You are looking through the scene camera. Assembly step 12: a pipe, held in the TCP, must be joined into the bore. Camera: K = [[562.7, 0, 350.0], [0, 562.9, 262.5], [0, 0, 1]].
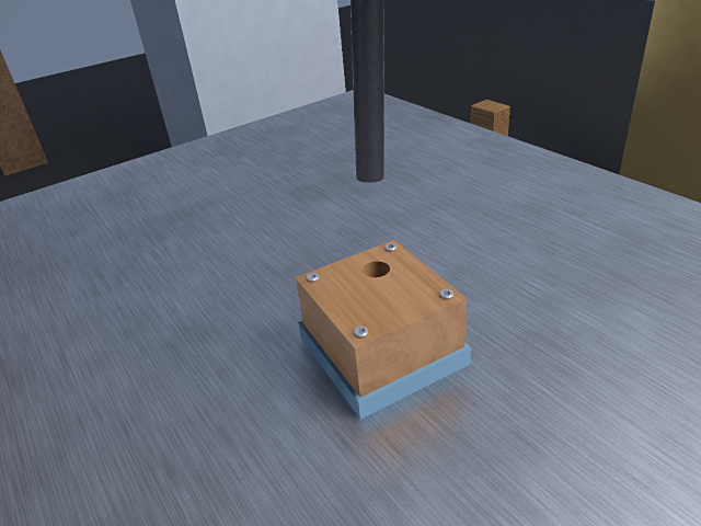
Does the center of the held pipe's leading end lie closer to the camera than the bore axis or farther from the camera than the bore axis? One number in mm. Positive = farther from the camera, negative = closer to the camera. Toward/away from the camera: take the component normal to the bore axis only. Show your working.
Leading end at (370,177), bore at (376,269)
Gap along the axis ≈ 41.5 mm
Pushed straight in, it lands at (376,266)
Its miss has a component of 2.8 px farther from the camera
Scale that way ≈ 1.39 px/mm
Offset = 2.8 / 1.39 = 2.0 mm
Final answer: 2.0

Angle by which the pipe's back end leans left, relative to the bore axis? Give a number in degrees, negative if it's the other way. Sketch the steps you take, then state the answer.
Leading end at (370,177)
50 mm back along its center line: (367,36)
If it were straight, that would be at (360,38)
The difference has a component of 7.6 px right
At about 3.04 px/mm, that's 7.6 / 3.04 = 2.5 mm
Its back end leans asin(2.5 / 50) = 3° that way, so its leading end points left
Final answer: -3
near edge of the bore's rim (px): (376,277)
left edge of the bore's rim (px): (362,270)
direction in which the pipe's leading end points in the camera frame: [0.03, 0.85, 0.52]
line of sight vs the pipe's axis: 67°
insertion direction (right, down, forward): [0.08, 0.82, 0.57]
